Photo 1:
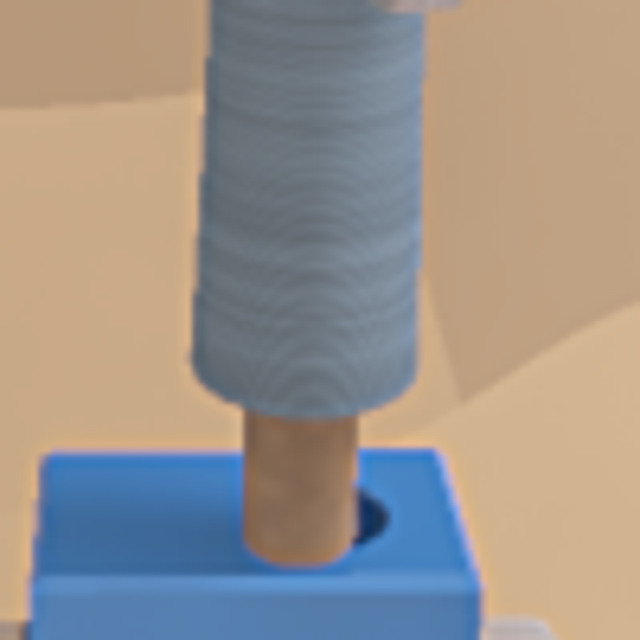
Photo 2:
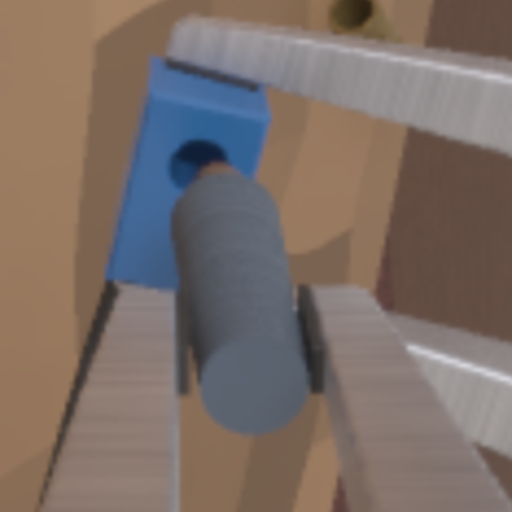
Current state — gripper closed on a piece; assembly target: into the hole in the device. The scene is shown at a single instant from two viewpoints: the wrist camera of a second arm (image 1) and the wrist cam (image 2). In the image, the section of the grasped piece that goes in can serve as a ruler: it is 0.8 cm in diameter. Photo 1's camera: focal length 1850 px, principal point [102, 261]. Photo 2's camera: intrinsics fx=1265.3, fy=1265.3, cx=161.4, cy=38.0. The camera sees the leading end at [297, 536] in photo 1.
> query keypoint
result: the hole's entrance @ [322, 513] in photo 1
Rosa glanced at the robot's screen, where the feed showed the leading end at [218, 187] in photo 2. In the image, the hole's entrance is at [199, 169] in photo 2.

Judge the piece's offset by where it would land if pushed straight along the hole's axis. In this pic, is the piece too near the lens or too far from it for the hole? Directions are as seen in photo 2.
Too far

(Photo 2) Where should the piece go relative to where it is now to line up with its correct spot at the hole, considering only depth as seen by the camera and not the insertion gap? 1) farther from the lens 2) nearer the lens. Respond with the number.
2

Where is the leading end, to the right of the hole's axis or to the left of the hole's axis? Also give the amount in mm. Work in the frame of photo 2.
Right, 2.6 mm
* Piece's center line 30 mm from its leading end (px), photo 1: [311, 149]
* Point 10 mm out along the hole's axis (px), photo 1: [326, 393]
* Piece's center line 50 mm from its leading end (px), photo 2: [247, 348]
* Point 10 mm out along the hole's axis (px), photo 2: [200, 193]
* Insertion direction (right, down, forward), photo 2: [0.00, -0.25, 0.97]
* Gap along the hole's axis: 0.2 mm
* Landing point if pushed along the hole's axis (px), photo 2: [218, 186]
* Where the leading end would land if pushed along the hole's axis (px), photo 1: [297, 539]

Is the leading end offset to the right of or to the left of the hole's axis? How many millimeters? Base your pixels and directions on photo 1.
Left, 1.8 mm
